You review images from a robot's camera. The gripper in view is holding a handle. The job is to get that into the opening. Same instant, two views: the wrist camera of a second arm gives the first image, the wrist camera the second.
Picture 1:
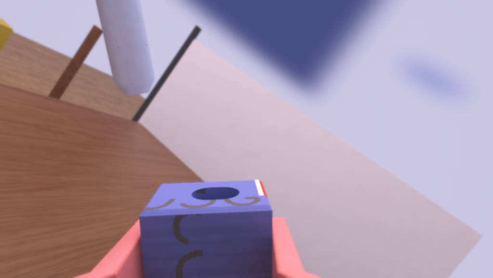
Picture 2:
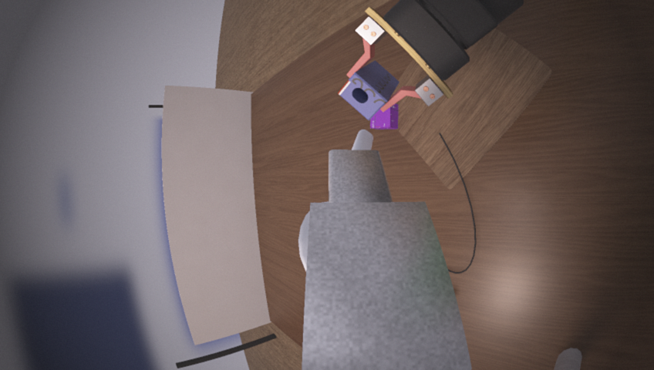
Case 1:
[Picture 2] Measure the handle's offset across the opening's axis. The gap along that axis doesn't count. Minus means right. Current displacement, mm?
-14.9 mm
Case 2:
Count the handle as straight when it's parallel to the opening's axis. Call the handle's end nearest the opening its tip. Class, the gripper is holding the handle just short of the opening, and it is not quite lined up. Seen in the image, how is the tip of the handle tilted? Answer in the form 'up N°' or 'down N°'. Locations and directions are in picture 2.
down 4°
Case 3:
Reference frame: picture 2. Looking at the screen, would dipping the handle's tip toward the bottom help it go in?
No
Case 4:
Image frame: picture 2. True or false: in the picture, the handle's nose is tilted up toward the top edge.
False
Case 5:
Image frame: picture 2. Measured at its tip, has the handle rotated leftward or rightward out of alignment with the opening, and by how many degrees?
Leftward, 8°
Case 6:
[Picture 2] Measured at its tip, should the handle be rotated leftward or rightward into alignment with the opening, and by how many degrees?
Rightward, 8°
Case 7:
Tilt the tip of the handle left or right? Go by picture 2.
Right
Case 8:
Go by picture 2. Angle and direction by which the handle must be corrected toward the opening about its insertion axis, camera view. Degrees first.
4° clockwise
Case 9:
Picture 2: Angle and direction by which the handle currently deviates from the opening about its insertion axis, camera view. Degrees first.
4° counterclockwise
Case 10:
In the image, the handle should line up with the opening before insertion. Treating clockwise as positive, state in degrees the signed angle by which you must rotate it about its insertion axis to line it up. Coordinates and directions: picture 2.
+4°
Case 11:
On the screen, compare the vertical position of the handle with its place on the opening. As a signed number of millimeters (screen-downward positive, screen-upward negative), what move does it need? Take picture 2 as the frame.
-19.9 mm
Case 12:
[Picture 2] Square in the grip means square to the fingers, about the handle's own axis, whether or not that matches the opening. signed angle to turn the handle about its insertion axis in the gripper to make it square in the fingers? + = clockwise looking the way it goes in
-31°
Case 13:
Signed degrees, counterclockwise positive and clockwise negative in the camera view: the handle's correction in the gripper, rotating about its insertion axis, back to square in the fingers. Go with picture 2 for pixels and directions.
31°
